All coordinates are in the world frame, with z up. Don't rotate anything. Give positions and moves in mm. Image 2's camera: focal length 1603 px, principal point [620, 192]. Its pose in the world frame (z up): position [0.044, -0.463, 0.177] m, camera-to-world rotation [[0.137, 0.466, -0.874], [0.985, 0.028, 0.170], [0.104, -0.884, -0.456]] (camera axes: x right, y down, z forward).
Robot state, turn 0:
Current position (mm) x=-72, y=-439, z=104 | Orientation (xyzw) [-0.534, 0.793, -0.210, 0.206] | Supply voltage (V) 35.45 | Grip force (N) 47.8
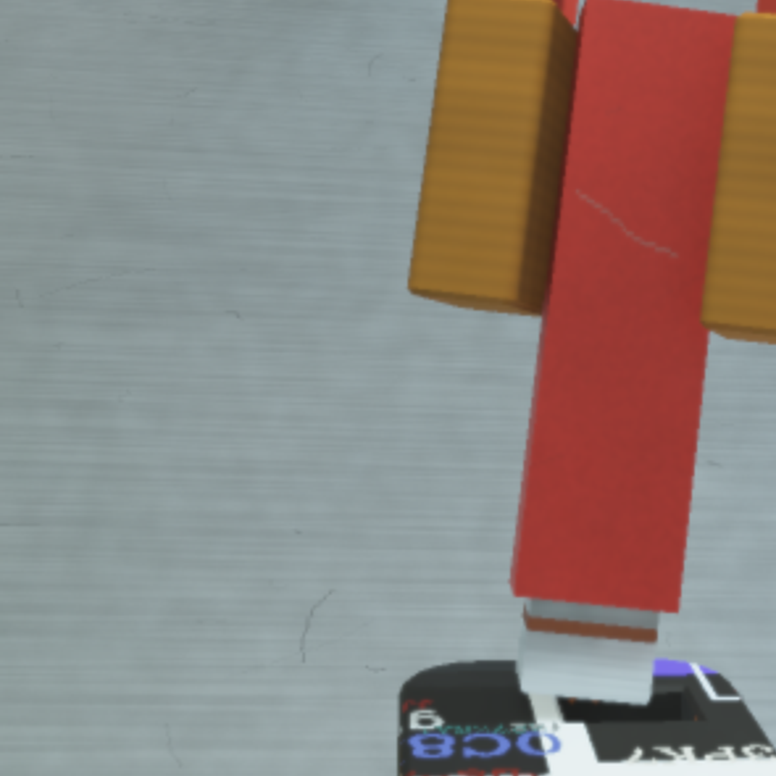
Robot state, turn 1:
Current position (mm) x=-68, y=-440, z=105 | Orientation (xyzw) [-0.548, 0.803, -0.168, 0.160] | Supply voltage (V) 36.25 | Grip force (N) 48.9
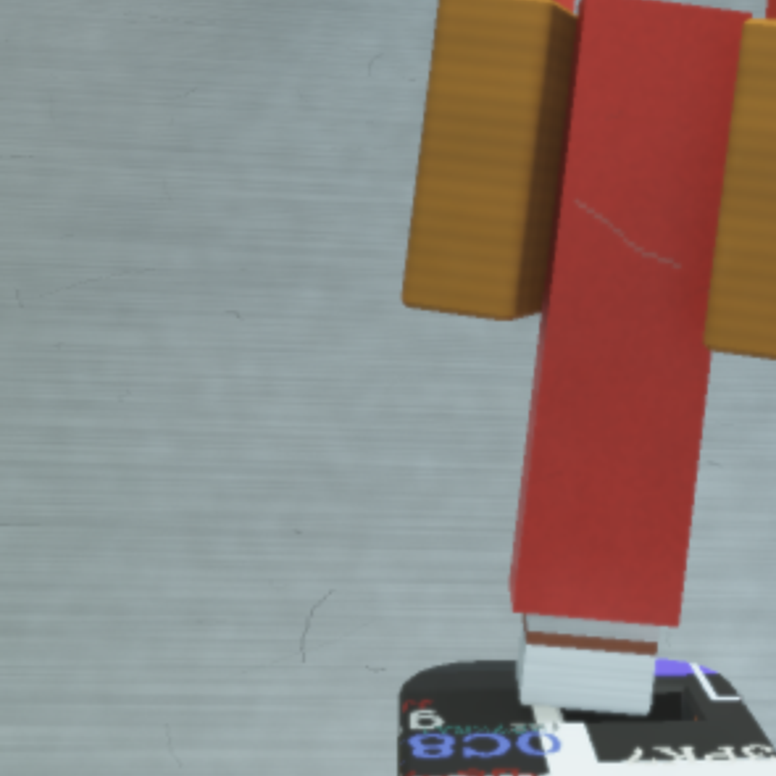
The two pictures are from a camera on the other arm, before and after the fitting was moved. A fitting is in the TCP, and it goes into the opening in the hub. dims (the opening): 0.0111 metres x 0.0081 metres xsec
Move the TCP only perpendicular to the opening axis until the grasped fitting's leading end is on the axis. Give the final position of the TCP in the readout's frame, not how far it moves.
x=-68, y=-436, z=105
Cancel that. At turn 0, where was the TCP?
x=-72, y=-439, z=104
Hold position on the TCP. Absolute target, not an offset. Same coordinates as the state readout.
x=-68, y=-440, z=105
